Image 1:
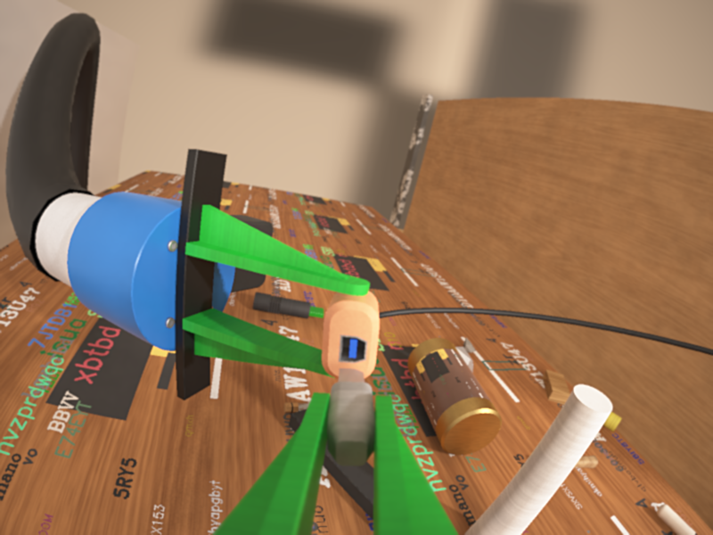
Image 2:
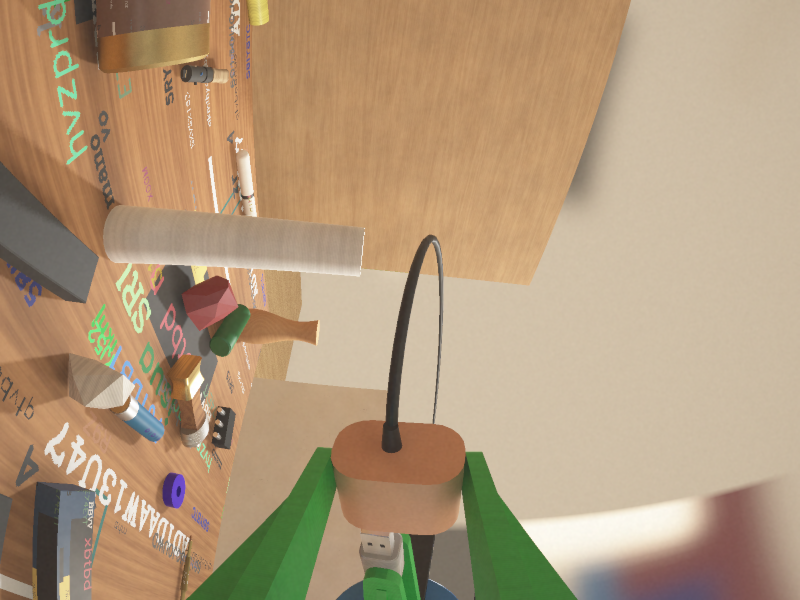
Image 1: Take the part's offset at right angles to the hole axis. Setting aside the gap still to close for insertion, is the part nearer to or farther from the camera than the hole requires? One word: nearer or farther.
farther

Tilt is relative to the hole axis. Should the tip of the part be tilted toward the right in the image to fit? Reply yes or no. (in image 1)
yes

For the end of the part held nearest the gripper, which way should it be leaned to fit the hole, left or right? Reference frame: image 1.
left
